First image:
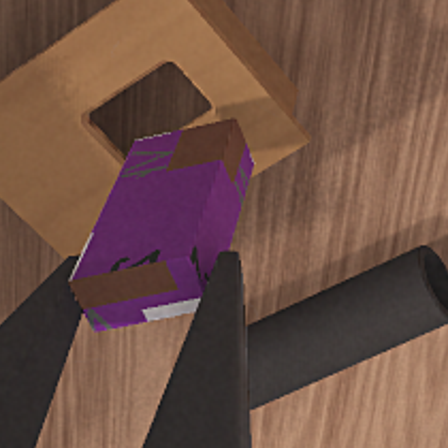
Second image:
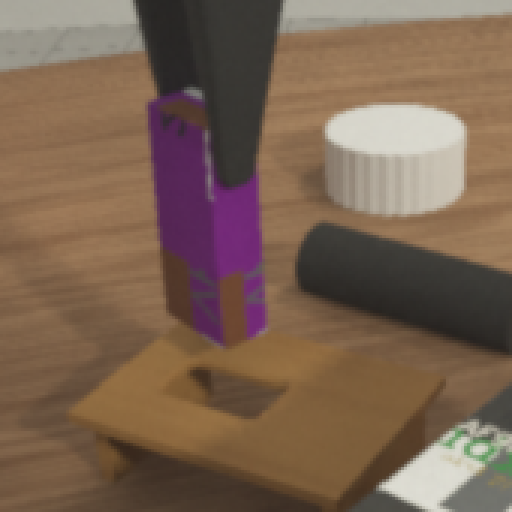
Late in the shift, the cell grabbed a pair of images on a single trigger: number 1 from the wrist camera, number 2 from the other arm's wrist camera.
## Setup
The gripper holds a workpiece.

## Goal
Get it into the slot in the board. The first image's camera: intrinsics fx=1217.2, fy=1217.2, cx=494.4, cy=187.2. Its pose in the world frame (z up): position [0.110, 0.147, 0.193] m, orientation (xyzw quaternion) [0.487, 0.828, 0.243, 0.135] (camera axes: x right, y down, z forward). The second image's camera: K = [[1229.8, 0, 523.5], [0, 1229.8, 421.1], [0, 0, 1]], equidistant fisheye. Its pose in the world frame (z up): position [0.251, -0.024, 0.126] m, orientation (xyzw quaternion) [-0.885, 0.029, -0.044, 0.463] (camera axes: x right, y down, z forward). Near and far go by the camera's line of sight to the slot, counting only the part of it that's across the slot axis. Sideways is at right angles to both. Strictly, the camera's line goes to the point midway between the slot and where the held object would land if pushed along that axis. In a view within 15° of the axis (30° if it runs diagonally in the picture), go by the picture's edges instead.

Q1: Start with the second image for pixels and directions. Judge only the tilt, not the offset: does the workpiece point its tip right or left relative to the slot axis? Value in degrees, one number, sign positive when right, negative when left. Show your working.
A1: Tip at (216, 322)
30 mm back along its center line: (202, 157)
If it were straight, that would be at (202, 157)
The difference has a component of 0.0 px right
At about 6.33 px/mm, that's 0.0 / 6.33 = 0.0 mm
Its rear end leans asin(0.0 / 30) = 0° that way
Final answer: 0
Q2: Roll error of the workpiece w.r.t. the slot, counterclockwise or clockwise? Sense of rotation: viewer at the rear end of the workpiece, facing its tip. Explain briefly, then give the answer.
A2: Across its tip, its midline runs from (194, 332) to (237, 313)
Matched to the slot, that would run from (200, 335) to (231, 310)
So it's rolled about 20° clockwise
Final answer: Clockwise
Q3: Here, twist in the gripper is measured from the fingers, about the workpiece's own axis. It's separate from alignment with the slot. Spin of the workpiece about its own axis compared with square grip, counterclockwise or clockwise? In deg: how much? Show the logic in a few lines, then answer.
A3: Across its tip, its midline runs from (194, 332) to (237, 313)
Square in the fingers, that would run from (191, 330) to (240, 315)
So it's rolled about 12° counterclockwise
Final answer: 12 degrees counterclockwise
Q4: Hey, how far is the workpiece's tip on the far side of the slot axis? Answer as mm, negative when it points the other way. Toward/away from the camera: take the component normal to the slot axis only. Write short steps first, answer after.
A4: The second image: tip at (216, 322), slot at (221, 386)
The first image: tip at (195, 151), slot at (148, 115)
Let g be the gap along the axis, d the offset away from the second image's camera, and s the offset to the right in the second image
s ≈ 0.0 mm
In the second image it looks 10.7 mm out along the axis: 0.84 g + 0.54 d = 10.7
In the first image it looks 9.1 mm across the axis (right is positive): 0.99 d + 0.17 s = 9.1
Solving: g = 6.8 mm, d = 9.2 mm
Final answer: 9.2
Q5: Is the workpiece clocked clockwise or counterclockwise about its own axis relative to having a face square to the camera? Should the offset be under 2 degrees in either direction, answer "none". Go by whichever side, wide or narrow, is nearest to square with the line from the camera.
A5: Counterclockwise
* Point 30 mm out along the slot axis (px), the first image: (101, 215)
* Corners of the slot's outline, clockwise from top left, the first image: (81, 119), (170, 60), (214, 110), (127, 166)
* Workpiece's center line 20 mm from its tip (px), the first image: (168, 220)
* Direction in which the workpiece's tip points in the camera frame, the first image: [-0.01, -0.53, 0.85]
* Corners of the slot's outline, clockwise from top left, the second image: (156, 388), (193, 356), (288, 383), (252, 417)
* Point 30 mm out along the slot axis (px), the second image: (207, 221)
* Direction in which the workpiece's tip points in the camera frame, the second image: [-0.05, 0.82, 0.57]
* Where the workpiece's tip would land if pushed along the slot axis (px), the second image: (219, 357)
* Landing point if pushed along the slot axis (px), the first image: (203, 131)
